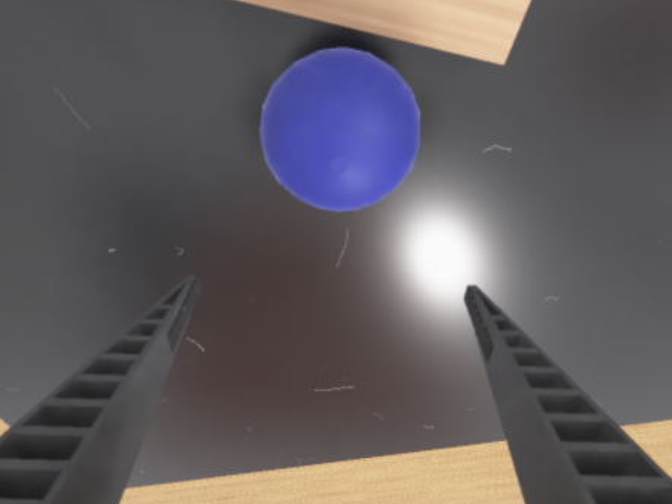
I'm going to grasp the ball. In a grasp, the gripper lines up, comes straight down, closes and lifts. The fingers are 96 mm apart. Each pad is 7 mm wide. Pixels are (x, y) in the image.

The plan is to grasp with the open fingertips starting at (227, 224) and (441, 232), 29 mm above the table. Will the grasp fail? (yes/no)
yes
